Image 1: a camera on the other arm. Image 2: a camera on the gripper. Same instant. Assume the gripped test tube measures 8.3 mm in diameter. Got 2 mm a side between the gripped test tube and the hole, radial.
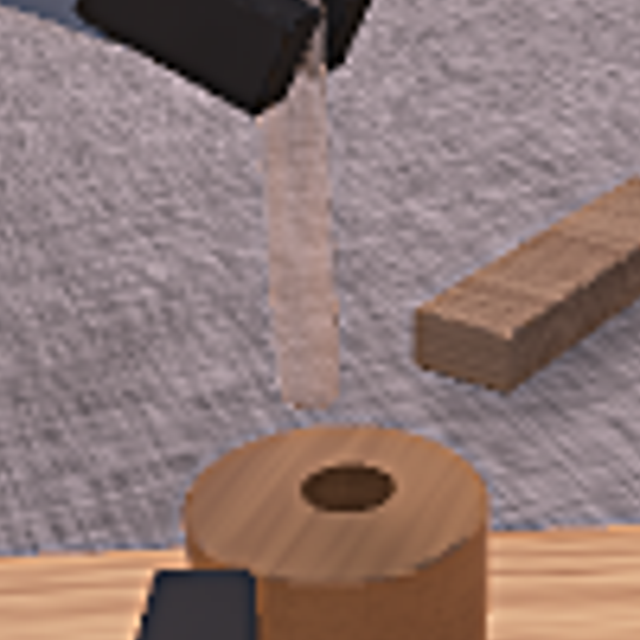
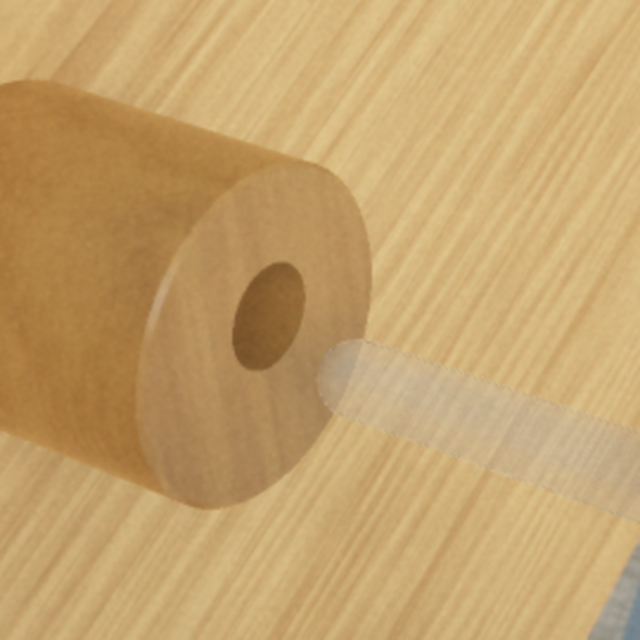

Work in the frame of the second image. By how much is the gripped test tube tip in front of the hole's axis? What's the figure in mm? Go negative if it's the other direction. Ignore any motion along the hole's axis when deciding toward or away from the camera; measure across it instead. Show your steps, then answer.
The second image: leading end at x=326, y=368, hole at x=269, y=316
The first image: leading end at x=310, y=407, hole at x=348, y=488
Let g be the gap along the axis, d the offset away from the second image's camera, and s the offset downward in the second image
s ≈ 3.1 mm
In the second image it looks 7.1 mm out along the axis: 0.83 g + 0.55 d - 0.01 s = 7.1
In the first image it looks 10.4 mm out along the axis: 0.86 g - 0.47 d - 0.21 s = 10.4
Solving: g = 10.9 mm, d = -3.5 mm
So: 3.5
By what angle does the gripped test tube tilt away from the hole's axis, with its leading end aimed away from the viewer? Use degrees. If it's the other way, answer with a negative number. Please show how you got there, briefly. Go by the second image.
Leading end at x=326, y=368
30 mm back along its center line: x=572, y=453
If it were straight, that would be at x=578, y=458
The difference has a component of 6.1 px toward the viewer
At about 4.04 px/mm, that's 6.1 / 4.04 = 1.5 mm
Its rear end leans asin(1.5 / 30) = 3° that way, so its leading end points away from the viewer
So: 3
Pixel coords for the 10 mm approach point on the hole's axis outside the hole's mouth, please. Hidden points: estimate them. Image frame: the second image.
x=346, y=344
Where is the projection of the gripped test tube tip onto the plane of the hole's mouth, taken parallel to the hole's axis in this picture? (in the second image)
x=241, y=337
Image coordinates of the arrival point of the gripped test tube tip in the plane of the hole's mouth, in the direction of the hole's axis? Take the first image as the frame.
x=314, y=481
